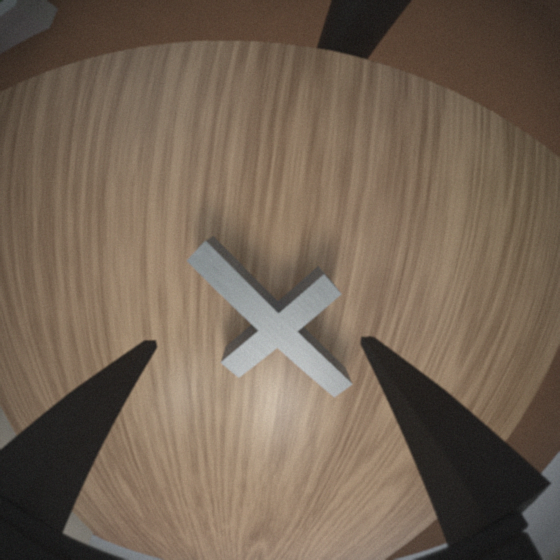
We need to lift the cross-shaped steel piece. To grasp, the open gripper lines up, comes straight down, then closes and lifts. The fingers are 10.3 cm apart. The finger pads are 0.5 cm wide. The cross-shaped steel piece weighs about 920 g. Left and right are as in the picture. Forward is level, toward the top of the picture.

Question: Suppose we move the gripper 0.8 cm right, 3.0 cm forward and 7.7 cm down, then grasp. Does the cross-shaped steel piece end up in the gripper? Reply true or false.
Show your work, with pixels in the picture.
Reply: Open fingertips: (201, 255) and (342, 252)
Their height above the table: 0.9 cm
Way in: a finger hits the cross-shaped steel piece at (196, 262).
Answer: false

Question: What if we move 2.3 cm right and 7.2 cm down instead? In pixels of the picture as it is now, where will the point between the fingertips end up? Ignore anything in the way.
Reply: (292, 294)

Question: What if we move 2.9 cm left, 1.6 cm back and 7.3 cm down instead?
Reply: (224, 314)

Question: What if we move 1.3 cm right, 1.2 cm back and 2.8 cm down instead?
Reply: (281, 338)

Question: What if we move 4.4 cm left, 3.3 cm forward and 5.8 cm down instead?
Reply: (194, 254)
